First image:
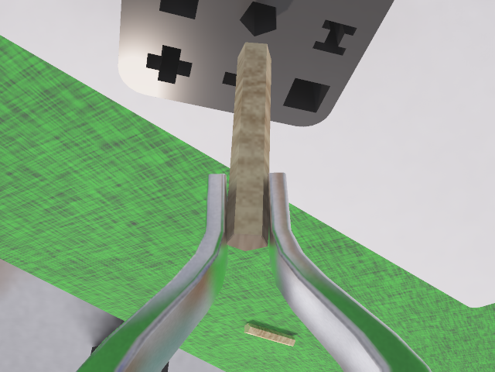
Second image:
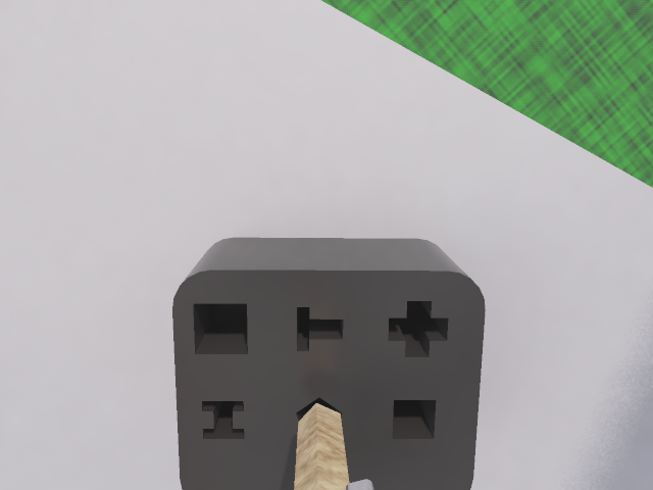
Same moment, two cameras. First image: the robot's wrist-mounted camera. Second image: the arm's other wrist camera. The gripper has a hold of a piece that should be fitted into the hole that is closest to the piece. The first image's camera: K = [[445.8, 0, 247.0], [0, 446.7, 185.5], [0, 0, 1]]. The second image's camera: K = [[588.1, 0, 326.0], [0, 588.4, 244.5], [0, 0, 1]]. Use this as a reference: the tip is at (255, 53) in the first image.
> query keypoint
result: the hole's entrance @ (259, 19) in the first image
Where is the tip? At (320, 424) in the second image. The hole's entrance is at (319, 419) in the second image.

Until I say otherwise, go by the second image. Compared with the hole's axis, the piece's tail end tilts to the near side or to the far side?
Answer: Near side
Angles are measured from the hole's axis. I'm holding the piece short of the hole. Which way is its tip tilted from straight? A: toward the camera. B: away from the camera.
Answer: B
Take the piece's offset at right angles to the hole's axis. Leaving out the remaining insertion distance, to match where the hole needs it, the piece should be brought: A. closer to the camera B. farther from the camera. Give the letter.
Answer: B
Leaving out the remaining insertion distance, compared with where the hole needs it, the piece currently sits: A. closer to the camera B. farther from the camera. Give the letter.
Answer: A
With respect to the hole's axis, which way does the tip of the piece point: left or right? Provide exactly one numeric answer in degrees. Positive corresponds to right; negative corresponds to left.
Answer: 0
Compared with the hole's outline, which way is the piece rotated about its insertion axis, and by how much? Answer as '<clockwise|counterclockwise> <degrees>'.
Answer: counterclockwise 11
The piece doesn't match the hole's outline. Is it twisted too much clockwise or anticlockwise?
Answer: anticlockwise
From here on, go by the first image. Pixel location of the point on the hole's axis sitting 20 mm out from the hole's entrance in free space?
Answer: (260, 57)
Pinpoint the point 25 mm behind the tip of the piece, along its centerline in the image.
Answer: (252, 116)
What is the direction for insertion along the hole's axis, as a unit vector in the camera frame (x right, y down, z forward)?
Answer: [0.01, -0.79, 0.61]
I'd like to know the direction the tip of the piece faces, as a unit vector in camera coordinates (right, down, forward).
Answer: [0.04, -0.86, 0.51]
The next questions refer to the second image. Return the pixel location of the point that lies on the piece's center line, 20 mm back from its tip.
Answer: (321, 459)
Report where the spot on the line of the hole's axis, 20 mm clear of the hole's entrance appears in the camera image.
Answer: (320, 462)
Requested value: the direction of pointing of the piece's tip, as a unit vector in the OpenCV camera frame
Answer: [-0.02, -0.08, 1.00]
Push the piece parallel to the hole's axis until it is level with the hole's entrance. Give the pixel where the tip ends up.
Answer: (319, 402)
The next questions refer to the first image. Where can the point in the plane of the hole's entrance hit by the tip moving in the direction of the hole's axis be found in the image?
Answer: (255, 32)
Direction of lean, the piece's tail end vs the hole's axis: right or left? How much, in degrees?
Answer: 2° left
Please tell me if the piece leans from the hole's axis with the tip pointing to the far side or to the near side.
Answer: Near side
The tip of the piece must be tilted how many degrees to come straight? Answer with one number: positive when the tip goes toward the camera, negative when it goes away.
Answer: -7°
